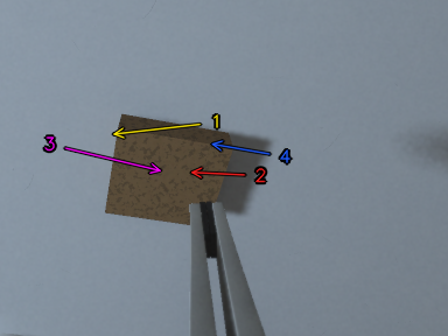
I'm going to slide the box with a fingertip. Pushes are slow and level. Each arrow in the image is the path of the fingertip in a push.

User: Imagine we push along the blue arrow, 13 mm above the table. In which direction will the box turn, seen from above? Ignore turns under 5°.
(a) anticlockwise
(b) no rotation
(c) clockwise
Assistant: a
